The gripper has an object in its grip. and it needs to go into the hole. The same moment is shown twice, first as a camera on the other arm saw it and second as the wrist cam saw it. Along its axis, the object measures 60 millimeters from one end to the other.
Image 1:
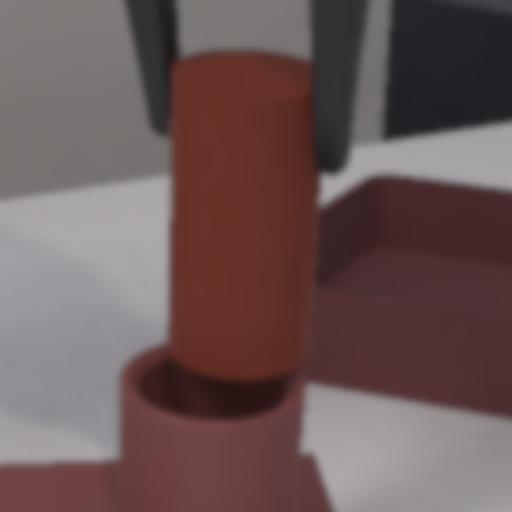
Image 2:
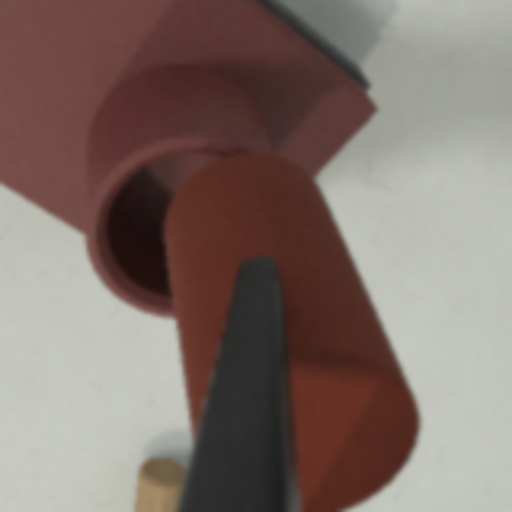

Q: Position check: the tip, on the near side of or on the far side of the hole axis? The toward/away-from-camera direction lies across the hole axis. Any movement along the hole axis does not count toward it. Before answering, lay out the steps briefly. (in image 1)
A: Image 1: tip at (238, 345), hole at (213, 379)
Image 2: tip at (247, 228), hole at (190, 233)
Let g be the gap along the axis, d the offset away from image 1's camera, and s the offset to the right in image 1
s ≈ 5.2 mm
In image 1 it looks 7.6 mm out along the axis: 0.88 g + 0.47 d = 7.6
In image 2 it looks 10.8 mm across the axis (right is positive): 0.83 d + 0.55 s = 10.8
Solving: g = 3.5 mm, d = 9.6 mm
Answer: Far side
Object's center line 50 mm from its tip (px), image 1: (248, 123)
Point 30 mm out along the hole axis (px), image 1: (218, 250)
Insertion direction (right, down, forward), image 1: [-0.06, 0.81, 0.59]
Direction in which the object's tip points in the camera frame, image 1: [-0.06, 0.81, 0.59]
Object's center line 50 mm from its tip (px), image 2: (296, 396)
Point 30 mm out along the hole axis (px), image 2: (206, 323)
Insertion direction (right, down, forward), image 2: [-0.18, -0.60, 0.78]
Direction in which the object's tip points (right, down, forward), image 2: [-0.18, -0.60, 0.78]
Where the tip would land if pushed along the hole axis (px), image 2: (245, 219)
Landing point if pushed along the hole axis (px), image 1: (237, 359)
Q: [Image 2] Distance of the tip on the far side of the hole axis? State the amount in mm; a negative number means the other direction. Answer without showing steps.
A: -0.3
